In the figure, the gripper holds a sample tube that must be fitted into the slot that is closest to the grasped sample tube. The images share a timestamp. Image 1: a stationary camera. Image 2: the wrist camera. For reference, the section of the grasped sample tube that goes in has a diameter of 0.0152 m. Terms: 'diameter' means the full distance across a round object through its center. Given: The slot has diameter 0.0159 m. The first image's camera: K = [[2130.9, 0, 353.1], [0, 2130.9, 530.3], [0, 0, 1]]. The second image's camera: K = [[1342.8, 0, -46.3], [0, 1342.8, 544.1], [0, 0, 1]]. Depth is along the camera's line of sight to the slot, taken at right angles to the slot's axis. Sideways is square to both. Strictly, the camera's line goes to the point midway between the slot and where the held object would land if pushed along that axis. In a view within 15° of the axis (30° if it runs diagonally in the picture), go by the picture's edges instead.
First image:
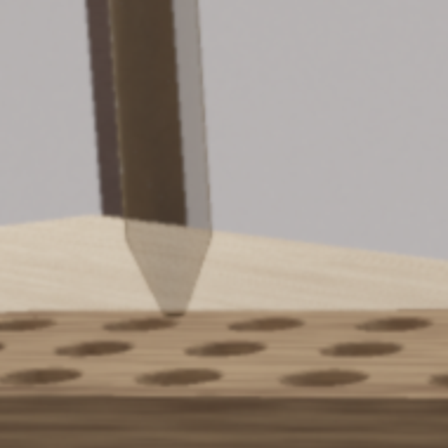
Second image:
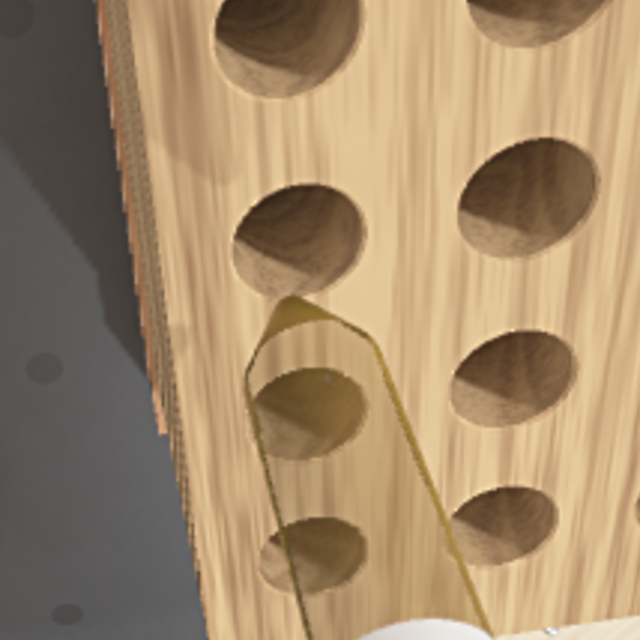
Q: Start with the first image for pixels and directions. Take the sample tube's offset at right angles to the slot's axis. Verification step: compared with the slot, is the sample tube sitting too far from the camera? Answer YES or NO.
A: NO
